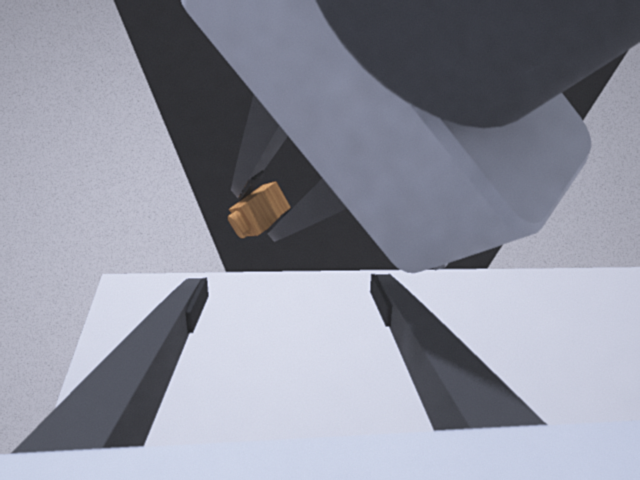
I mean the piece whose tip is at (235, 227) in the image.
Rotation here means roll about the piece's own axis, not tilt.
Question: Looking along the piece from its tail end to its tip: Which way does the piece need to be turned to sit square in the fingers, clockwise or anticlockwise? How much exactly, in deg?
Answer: Clockwise, 19 degrees

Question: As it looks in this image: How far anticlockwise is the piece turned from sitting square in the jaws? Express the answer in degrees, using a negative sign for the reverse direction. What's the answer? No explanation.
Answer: -19
